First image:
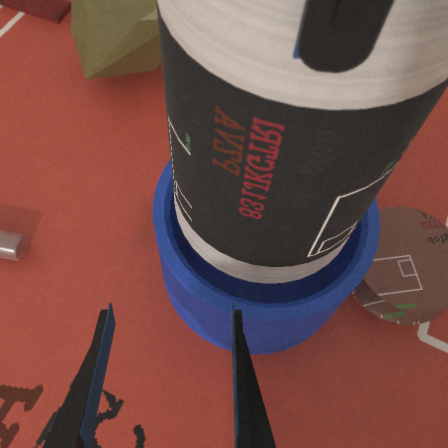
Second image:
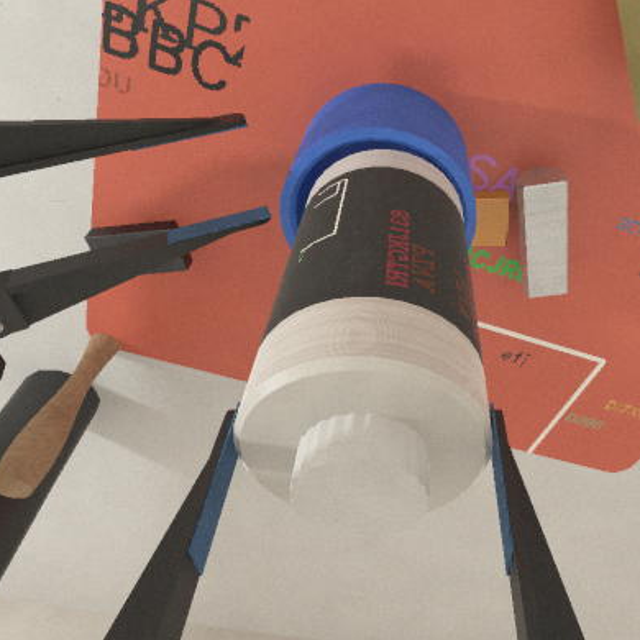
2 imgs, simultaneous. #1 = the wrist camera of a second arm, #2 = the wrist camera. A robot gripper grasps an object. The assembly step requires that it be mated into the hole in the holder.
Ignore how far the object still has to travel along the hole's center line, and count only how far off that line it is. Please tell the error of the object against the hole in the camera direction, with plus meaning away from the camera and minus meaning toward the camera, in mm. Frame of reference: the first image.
+2.4 mm

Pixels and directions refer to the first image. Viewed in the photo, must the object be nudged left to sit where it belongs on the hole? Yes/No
No

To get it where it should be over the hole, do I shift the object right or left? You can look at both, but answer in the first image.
right

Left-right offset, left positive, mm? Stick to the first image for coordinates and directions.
1.5 mm
